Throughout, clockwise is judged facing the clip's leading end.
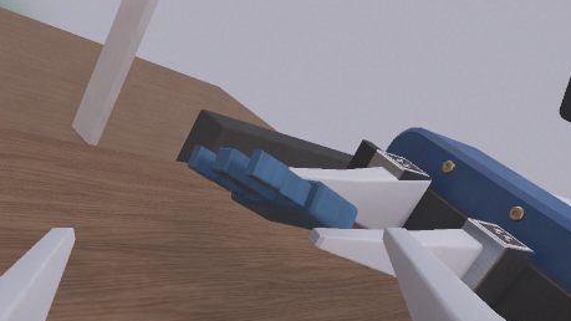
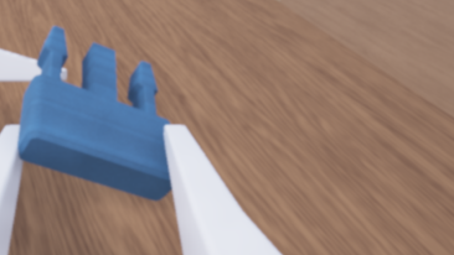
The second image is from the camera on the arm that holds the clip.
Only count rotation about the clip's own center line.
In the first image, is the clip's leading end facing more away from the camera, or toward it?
toward

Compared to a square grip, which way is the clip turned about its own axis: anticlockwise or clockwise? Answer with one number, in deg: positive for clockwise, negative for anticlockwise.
-26

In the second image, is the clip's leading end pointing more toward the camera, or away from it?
away
